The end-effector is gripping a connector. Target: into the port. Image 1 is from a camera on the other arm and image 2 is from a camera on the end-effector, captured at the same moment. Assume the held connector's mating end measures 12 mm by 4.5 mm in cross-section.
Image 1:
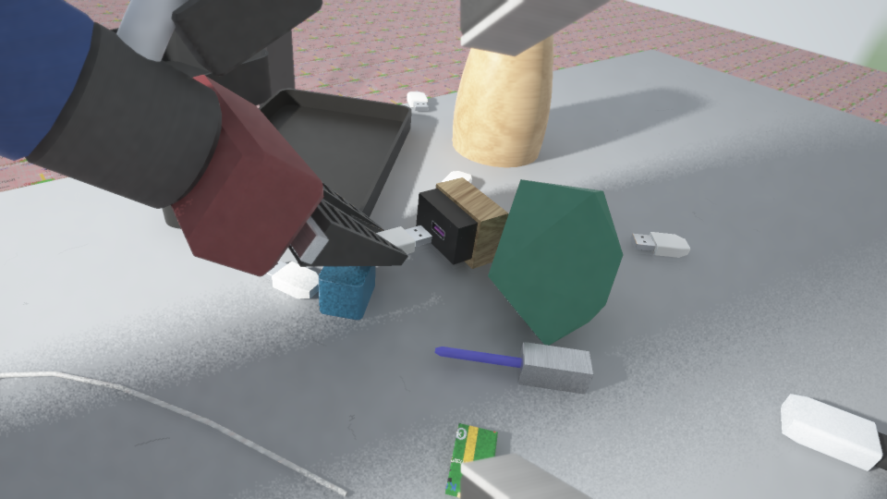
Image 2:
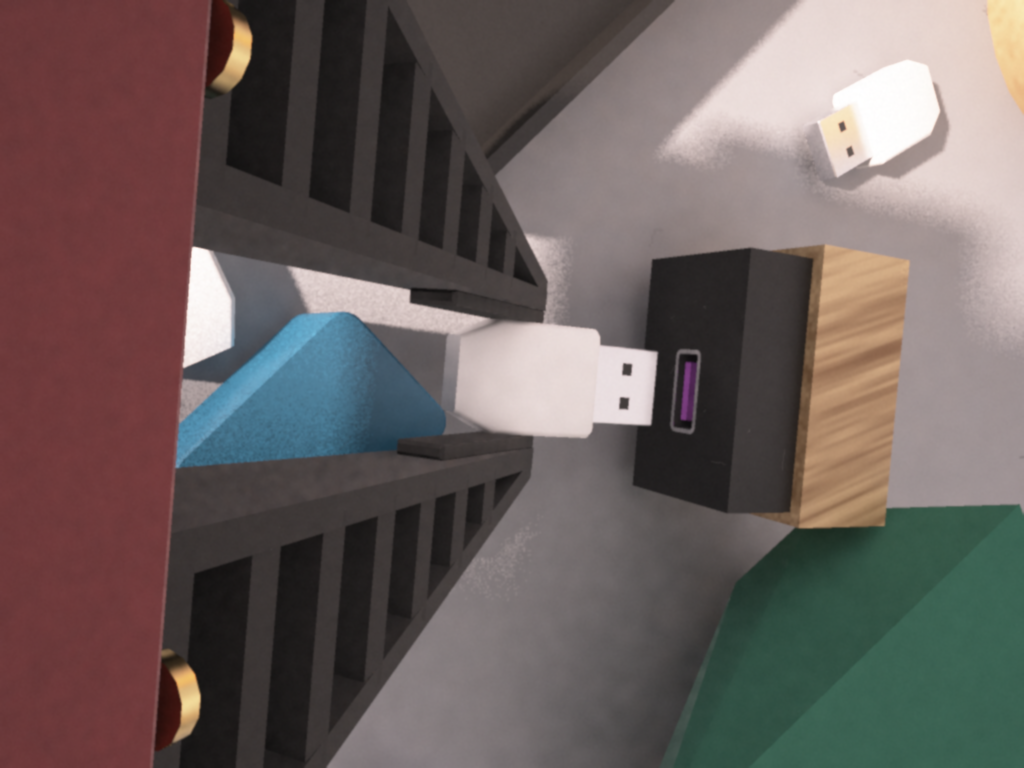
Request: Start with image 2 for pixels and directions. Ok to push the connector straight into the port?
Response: Yes. It's lined up and straight, so guide it straight in.
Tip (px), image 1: (426, 233)
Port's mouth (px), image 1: (438, 230)
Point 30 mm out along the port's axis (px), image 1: (391, 243)
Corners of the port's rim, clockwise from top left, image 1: (432, 221), (444, 232), (443, 239), (431, 228)
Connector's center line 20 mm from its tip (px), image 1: (395, 242)
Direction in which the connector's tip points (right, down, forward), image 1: [0.84, -0.26, 0.48]
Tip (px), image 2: (646, 387)
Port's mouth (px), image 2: (685, 391)
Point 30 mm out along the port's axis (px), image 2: (525, 379)
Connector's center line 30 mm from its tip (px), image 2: (477, 374)
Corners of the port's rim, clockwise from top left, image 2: (679, 353), (698, 354), (691, 430), (673, 426)
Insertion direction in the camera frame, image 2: [0.89, 0.06, 0.45]
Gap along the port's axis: 7.8 mm
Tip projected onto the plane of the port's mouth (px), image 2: (685, 390)
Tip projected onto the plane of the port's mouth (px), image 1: (437, 230)
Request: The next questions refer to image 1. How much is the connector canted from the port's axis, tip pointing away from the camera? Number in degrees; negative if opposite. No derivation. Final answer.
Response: 0
